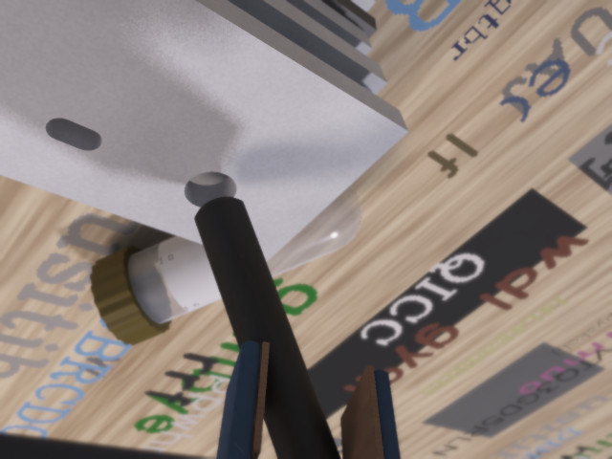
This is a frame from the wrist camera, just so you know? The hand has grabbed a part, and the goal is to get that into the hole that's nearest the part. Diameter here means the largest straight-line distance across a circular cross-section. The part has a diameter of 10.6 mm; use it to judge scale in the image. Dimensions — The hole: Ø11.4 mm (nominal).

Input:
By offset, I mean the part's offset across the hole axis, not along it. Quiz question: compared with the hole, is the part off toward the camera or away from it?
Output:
Toward it

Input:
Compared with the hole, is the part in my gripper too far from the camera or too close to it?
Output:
It's too close to the camera.

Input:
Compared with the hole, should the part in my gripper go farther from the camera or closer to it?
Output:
It should go farther from the camera.

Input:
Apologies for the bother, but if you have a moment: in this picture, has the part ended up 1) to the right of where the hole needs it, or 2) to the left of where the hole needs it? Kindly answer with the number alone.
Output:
1

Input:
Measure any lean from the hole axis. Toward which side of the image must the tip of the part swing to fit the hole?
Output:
Right

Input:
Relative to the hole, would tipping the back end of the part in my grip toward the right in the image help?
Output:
No

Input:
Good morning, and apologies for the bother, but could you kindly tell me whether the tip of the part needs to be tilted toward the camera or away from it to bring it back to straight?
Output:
Away

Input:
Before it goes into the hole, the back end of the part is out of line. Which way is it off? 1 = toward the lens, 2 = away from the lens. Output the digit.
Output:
2
